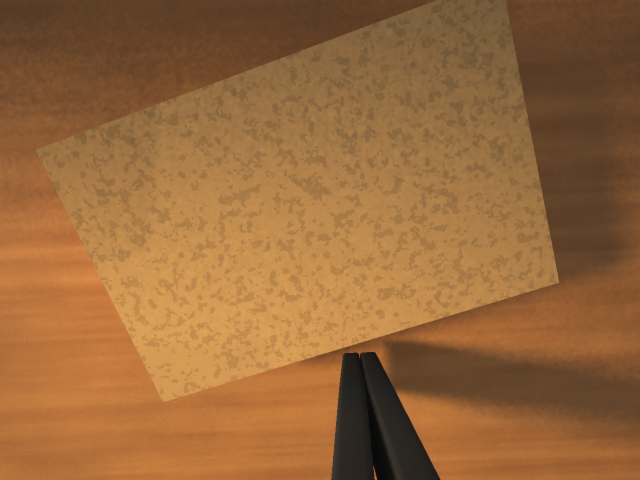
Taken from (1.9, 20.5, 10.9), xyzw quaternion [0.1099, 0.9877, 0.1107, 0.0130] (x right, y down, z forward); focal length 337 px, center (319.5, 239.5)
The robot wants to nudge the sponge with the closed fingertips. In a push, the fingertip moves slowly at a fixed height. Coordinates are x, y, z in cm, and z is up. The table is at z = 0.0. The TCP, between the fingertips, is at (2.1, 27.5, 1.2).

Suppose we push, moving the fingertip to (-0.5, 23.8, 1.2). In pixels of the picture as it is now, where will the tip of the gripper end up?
(422, 256)

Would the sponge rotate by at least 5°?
Yes.

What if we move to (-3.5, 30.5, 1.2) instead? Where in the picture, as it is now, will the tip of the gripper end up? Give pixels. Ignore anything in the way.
(540, 424)

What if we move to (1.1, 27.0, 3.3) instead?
(405, 404)
